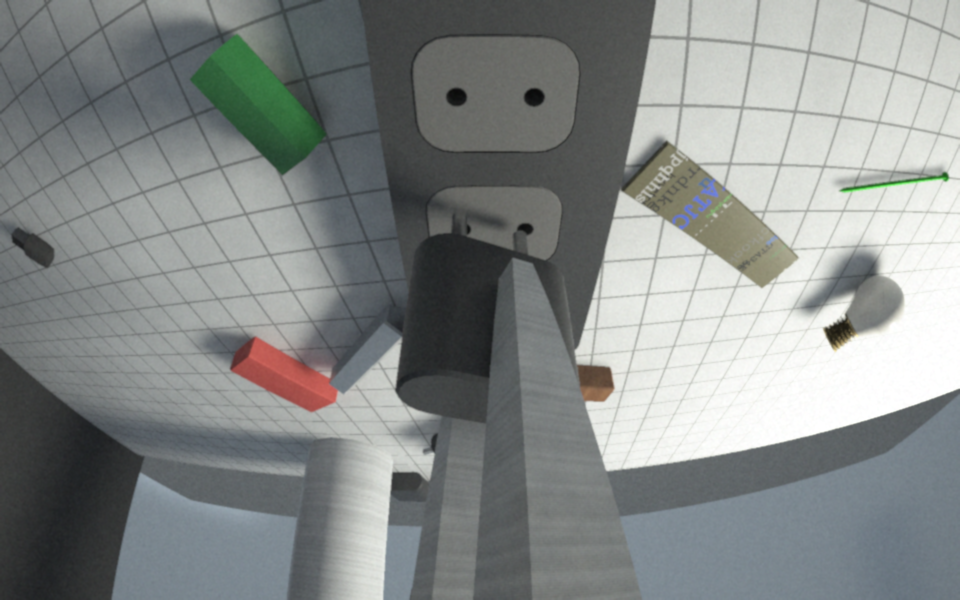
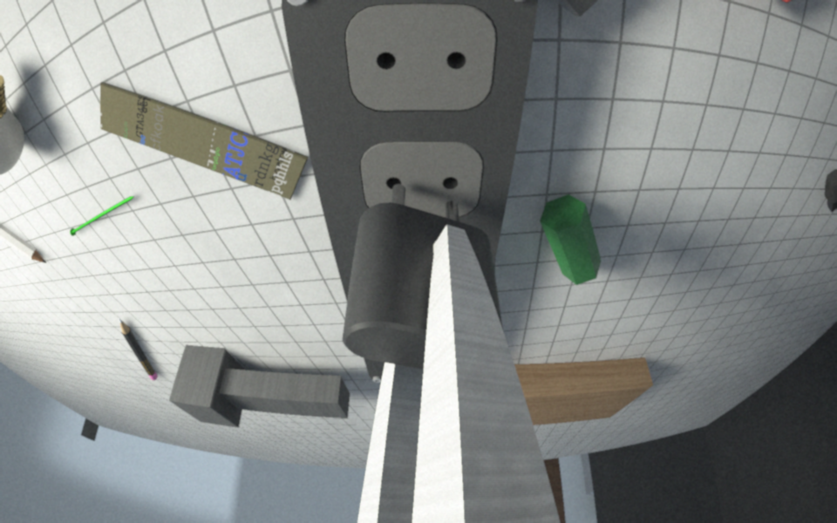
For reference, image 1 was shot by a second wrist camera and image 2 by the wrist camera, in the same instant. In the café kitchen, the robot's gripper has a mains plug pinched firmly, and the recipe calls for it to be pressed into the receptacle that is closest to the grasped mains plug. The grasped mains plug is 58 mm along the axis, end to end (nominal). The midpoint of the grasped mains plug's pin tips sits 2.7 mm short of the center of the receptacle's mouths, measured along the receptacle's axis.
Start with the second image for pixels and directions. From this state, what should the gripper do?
Roll the mains plug 22° counterclockwise, as seen from its back end. Move the mains plug 1.2 mm left and 3.6 mm towards the camera. Then guide it straight in.
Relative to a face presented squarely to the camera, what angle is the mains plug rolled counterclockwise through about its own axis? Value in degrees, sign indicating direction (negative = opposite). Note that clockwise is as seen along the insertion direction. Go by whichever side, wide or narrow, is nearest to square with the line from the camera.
-23
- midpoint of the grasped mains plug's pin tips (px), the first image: (490,225)
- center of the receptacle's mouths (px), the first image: (494,229)
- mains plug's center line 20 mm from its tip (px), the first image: (490,274)
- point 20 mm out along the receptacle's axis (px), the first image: (495,276)
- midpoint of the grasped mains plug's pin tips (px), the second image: (425,196)
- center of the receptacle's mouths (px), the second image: (422,183)
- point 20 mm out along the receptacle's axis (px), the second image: (421,224)
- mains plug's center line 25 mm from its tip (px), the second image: (426,251)
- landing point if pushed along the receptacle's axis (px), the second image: (425,191)
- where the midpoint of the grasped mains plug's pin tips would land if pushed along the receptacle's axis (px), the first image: (489,220)
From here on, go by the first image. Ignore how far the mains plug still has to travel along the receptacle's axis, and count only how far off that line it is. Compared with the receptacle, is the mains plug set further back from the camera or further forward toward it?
Further forward
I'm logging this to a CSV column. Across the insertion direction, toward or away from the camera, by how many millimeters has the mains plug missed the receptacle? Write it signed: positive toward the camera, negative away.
3.6
